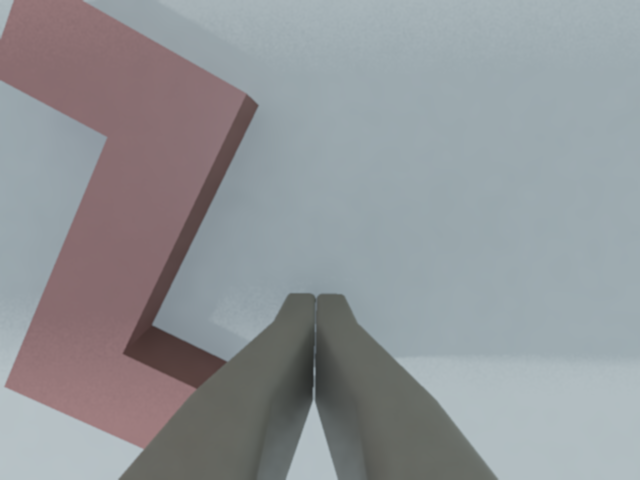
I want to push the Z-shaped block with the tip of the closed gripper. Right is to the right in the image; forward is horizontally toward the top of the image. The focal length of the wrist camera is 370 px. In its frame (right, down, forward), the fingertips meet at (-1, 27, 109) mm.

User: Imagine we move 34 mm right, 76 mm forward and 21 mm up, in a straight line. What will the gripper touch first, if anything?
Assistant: Nothing
